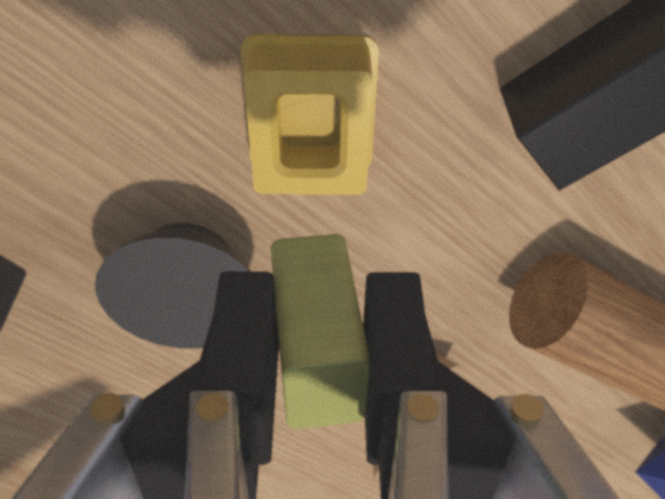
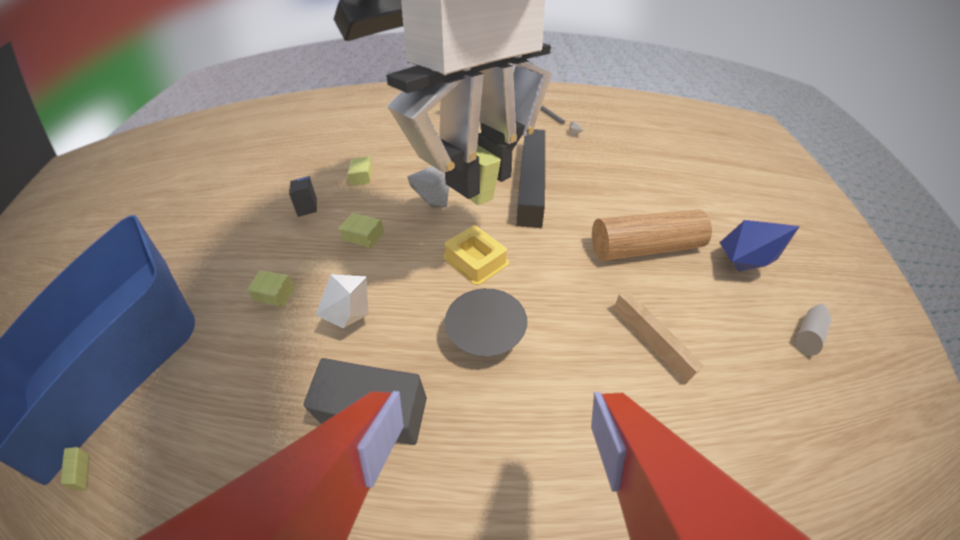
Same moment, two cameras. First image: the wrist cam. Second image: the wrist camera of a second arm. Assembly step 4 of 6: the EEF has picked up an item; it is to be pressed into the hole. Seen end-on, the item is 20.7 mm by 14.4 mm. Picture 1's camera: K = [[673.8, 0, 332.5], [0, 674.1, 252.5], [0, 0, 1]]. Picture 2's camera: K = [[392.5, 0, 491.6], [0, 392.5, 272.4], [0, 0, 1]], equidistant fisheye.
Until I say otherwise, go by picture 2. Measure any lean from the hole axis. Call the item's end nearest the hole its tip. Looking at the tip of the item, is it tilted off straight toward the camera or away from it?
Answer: Toward

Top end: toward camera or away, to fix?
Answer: toward

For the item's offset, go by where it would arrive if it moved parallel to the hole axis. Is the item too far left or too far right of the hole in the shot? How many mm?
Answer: Right, 1.1 mm

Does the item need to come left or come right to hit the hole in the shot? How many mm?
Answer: Left, 1.1 mm

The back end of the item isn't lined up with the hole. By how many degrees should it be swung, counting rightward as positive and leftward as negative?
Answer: -8°

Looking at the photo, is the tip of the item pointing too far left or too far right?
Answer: It's pointing too far left.
